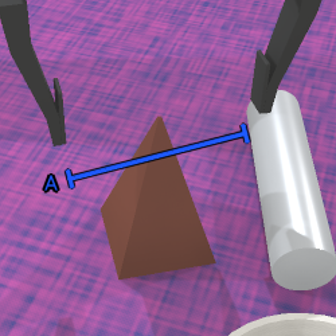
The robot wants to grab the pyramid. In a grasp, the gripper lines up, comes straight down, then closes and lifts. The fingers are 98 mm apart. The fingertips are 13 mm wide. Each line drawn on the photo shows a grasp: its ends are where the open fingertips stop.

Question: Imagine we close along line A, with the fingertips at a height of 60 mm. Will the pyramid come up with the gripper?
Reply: Yes
